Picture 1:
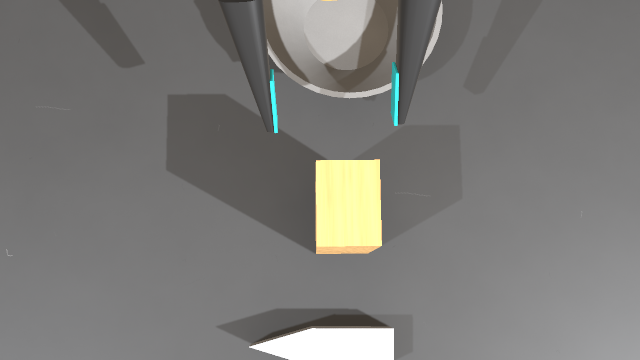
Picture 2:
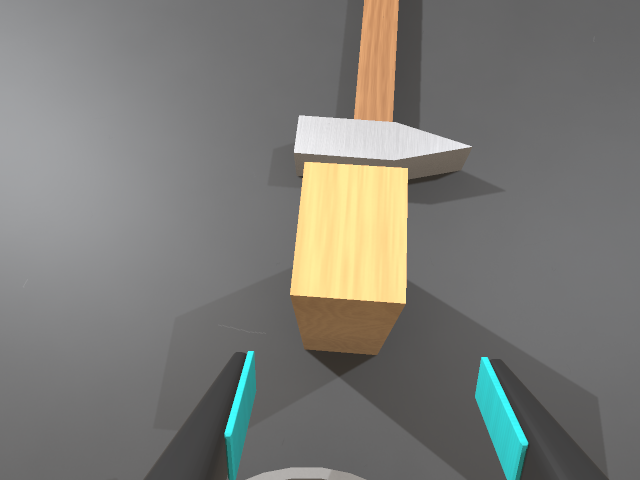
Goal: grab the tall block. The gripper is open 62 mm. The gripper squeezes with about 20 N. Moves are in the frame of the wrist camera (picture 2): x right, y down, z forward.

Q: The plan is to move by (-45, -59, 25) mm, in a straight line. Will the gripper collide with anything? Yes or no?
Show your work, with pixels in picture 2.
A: Path of the gripper's tip: (365, 373) to (222, 174)
Height above the table: 90 mm to 90 mm
After 33 mm, a finger hits the tall block at (405, 280).
Answer: Yes
